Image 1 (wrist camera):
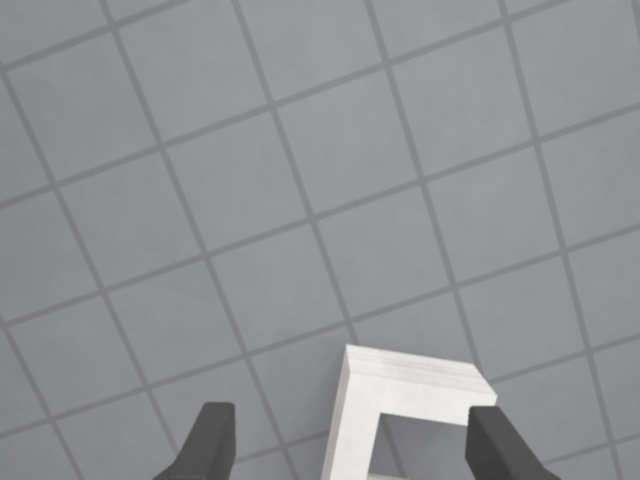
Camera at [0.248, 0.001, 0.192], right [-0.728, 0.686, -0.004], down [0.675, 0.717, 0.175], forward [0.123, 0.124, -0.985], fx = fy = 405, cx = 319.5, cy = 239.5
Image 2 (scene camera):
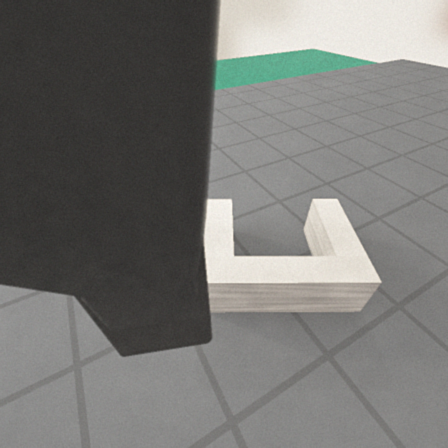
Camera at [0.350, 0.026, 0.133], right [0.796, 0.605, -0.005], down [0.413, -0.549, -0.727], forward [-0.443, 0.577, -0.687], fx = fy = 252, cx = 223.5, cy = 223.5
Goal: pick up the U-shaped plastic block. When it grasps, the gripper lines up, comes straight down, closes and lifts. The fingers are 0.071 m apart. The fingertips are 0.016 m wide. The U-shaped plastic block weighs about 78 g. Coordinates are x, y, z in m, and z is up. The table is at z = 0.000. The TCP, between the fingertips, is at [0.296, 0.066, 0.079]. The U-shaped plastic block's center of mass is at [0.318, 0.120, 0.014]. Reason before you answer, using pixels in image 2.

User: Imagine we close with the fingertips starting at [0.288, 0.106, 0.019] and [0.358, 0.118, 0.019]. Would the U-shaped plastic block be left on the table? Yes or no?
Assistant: Open fingertips: [224, 245] and [348, 294]
Their height above the table: 0.019 m
Way in: a finger hits the U-shaped plastic block at [228, 224].
Answer: Yes
